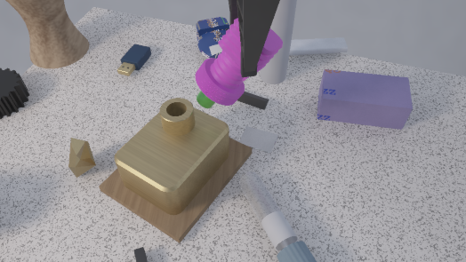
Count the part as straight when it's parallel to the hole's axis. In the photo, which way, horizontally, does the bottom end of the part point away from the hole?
Left
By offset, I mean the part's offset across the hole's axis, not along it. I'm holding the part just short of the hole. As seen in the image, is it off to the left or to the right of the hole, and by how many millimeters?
To the right, 18.4 mm
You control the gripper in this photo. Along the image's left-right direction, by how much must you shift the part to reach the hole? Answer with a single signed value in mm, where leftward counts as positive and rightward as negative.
+18.4 mm
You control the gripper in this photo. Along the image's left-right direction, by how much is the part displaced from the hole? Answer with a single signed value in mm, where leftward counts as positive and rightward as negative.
-18.4 mm
